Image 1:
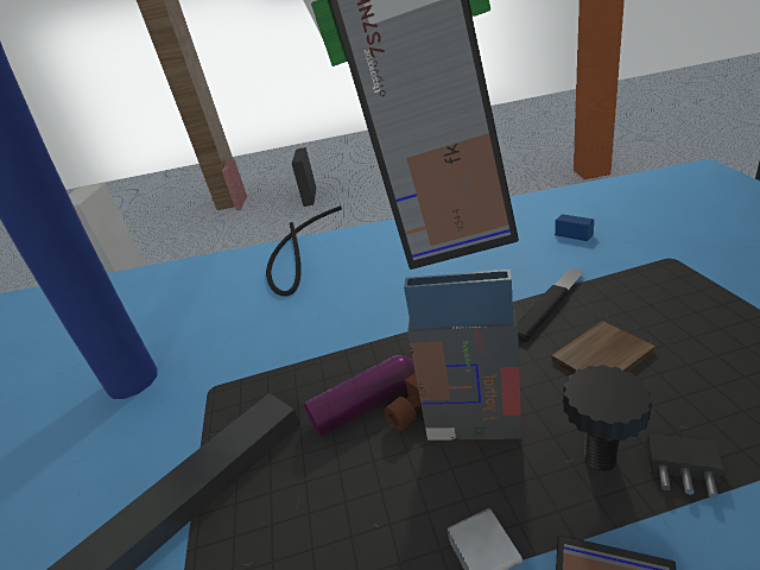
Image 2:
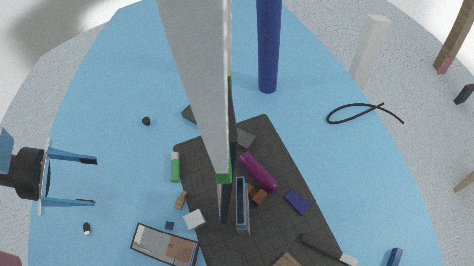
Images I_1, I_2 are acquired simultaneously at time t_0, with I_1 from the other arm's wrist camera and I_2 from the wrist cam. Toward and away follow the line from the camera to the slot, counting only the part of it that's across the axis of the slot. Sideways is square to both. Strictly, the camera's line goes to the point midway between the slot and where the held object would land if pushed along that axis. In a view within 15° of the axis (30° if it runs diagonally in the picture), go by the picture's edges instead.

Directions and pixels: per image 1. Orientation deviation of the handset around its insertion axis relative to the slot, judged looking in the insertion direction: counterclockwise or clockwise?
counterclockwise
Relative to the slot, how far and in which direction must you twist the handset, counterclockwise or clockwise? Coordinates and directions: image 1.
Twist it 6° clockwise.
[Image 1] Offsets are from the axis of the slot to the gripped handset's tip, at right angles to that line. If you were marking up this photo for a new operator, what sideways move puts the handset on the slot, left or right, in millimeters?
Left, 4.9 mm
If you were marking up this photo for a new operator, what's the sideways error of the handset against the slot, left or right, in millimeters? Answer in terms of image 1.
Right, 4.9 mm
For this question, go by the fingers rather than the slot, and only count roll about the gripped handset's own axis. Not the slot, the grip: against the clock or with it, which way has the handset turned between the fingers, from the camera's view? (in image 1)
against
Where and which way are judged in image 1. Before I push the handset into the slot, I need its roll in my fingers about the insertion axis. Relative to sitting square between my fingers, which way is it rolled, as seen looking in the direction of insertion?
Counterclockwise
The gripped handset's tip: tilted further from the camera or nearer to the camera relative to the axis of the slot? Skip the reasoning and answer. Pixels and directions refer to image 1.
nearer
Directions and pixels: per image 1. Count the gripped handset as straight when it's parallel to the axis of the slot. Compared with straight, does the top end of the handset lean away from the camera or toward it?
away
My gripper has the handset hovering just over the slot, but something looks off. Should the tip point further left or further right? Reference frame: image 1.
Further left.
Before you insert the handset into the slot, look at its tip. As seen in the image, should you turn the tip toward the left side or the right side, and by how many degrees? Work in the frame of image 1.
The left side, 8 degrees
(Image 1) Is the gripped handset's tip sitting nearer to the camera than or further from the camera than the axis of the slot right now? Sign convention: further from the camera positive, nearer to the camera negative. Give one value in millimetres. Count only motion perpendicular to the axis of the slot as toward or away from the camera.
-19.8
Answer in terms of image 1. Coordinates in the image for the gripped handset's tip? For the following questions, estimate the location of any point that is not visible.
(462, 254)
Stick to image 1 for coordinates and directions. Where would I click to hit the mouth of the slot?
(456, 278)
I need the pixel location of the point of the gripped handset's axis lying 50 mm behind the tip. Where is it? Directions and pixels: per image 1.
(439, 161)
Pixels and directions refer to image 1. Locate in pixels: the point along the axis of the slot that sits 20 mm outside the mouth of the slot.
(453, 249)
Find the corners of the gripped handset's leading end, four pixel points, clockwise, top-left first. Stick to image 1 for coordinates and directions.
(411, 266), (515, 238), (517, 241), (411, 269)
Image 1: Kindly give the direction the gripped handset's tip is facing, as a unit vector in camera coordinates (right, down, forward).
[0.29, 0.89, 0.34]
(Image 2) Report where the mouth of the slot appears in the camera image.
(240, 200)
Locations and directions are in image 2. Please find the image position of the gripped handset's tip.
(221, 199)
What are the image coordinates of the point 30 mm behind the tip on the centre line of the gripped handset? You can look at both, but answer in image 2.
(221, 187)
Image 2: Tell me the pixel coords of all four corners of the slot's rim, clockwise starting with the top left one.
(236, 178), (242, 177), (243, 223), (237, 223)
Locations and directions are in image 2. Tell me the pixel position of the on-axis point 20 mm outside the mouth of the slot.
(239, 195)
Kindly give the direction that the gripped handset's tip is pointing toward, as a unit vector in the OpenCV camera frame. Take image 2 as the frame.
[-0.10, 0.67, 0.74]
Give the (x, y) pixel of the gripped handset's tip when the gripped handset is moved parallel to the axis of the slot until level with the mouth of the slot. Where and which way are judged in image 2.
(224, 204)
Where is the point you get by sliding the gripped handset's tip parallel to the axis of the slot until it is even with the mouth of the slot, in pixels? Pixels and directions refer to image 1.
(467, 296)
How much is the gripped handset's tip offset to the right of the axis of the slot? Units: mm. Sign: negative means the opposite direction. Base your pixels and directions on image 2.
-20.3
